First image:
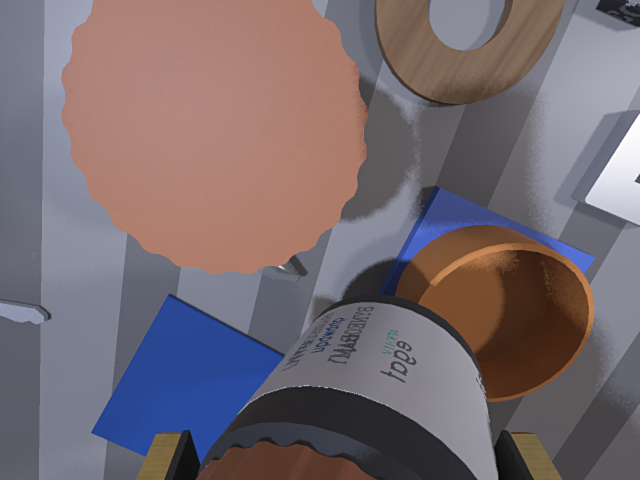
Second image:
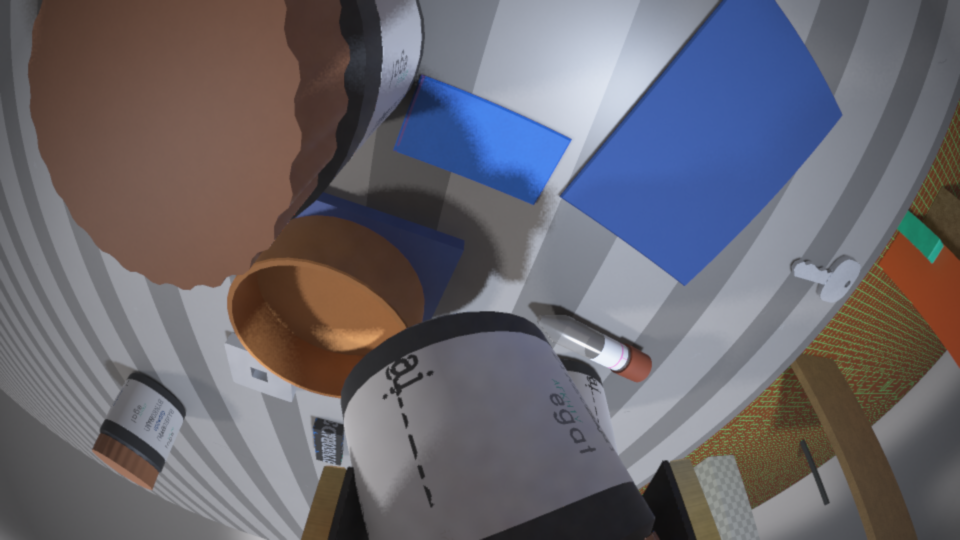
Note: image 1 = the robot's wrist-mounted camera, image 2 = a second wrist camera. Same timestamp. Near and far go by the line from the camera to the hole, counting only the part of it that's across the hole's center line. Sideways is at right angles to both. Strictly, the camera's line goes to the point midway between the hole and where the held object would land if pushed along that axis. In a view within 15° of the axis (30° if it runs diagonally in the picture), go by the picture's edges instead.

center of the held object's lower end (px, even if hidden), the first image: x=385, y=373
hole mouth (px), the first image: x=500, y=330
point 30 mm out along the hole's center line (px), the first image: x=572, y=409
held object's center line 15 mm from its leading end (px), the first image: x=373, y=413
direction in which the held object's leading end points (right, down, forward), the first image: [0.36, -0.24, 0.90]
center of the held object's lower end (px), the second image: x=446, y=381
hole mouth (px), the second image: x=315, y=342
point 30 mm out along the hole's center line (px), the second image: x=281, y=439
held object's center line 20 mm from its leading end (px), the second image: x=477, y=461
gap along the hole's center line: 1.4 cm
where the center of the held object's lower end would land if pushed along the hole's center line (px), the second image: x=450, y=335
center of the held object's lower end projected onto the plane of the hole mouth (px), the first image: x=376, y=342
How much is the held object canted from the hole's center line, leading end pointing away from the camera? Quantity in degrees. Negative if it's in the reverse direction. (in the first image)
14.2
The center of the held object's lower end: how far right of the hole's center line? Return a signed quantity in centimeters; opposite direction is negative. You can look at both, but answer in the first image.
-3.4
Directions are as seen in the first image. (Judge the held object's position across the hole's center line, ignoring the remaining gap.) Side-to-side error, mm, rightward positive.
-34 mm
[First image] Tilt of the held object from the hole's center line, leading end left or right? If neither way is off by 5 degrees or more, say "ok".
right
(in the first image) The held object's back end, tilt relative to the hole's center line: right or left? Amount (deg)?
15.8 degrees left
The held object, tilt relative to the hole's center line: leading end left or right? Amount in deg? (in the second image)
20.7 degrees left
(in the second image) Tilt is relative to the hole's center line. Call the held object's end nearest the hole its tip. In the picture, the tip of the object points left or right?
left
